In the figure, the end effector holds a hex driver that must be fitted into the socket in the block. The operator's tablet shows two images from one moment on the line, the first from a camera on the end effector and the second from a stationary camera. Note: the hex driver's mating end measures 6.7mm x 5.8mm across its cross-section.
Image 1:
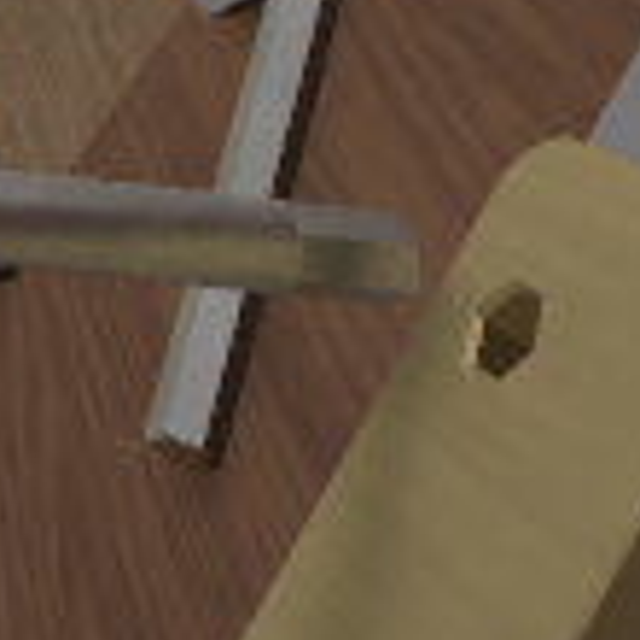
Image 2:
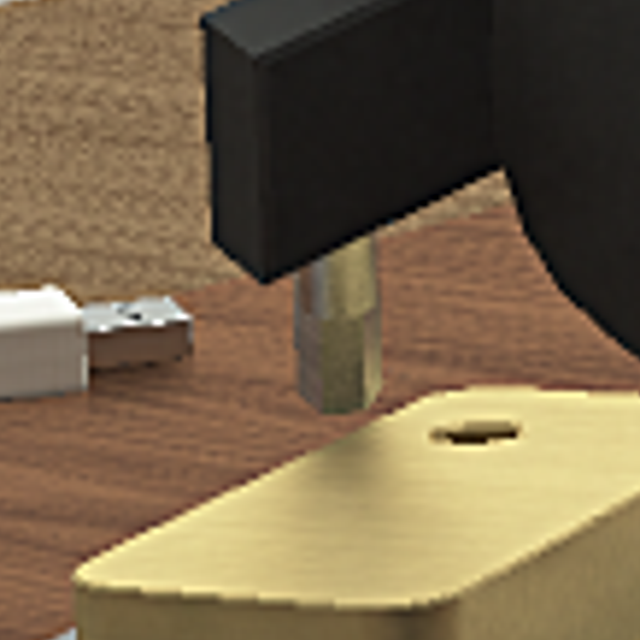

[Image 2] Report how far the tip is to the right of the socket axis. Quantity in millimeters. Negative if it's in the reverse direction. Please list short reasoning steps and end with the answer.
Tip at (340, 393), socket at (476, 432)
Gap along the axis ≈ 2.3 mm
Pushed straight in, it lands at (342, 422)
Its miss has a component of 133.2 px to the left
Scale that way ≈ 13.11 px/mm
Offset = 133.2 / 13.11 = 10.2 mm
Answer: -10.2

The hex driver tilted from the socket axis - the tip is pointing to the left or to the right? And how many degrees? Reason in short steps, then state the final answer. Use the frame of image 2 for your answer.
Tip at (340, 393)
10 mm back along its center line: (336, 291)
If it were straight, that would be at (332, 264)
The difference has a component of 3.5 px to the right
At about 13.14 px/mm, that's 3.5 / 13.14 = 0.3 mm
Its tail end leans asin(0.3 / 10) = 2° that way, so its tip points to the left
Answer: Left, 2°

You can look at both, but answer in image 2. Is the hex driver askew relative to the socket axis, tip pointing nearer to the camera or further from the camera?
Further

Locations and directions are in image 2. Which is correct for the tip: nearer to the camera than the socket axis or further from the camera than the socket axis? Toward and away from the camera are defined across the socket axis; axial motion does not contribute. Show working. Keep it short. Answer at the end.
Image 2: tip at (340, 393), socket at (476, 432)
Image 1: tip at (396, 259), socket at (502, 330)
Let g be the gap along the axis, d the offset away from image 2's camera, and s the offset to the right in image 2
s ≈ -10.2 mm
In image 2 it looks 3.6 mm out along the axis: 0.97 g + 0.23 d = 3.6
In image 1 it looks -0.5 mm across the axis (down is positive): -0.88 d - 0.47 s = -0.5
Solving: g = 2.3 mm, d = 6.0 mm
Answer: Further

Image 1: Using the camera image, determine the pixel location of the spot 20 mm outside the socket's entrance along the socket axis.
(231, 167)

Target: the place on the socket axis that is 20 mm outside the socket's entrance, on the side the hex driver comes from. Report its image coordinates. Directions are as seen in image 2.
(460, 170)

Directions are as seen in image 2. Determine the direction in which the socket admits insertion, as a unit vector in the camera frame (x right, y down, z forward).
[0.06, 0.99, 0.14]

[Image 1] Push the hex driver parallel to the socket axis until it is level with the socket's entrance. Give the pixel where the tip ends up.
(424, 276)
